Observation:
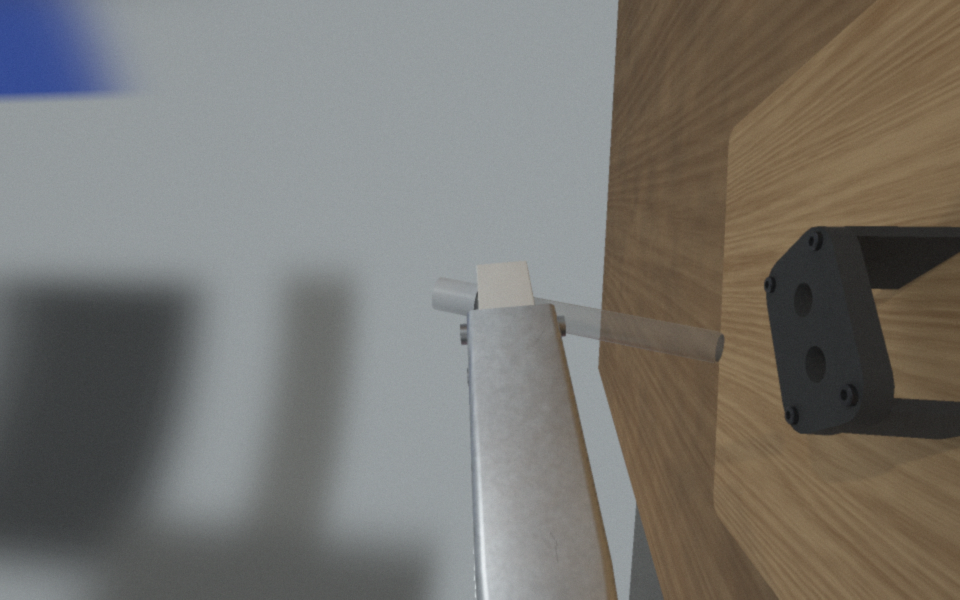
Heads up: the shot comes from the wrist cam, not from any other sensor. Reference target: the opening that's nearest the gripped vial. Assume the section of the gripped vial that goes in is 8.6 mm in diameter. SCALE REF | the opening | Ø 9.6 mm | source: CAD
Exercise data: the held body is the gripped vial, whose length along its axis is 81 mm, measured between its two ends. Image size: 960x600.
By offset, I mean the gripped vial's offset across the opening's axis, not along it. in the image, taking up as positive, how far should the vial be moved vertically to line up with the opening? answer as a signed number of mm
-3 mm

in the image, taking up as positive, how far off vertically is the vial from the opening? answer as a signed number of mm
+3 mm

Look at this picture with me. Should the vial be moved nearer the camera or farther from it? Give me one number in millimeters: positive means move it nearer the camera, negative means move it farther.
+2 mm

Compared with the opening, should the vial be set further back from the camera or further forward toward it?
Further forward

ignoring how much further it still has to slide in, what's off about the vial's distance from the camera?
it's too far

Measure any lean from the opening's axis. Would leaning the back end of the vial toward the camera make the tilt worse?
No

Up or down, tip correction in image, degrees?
Up 9°
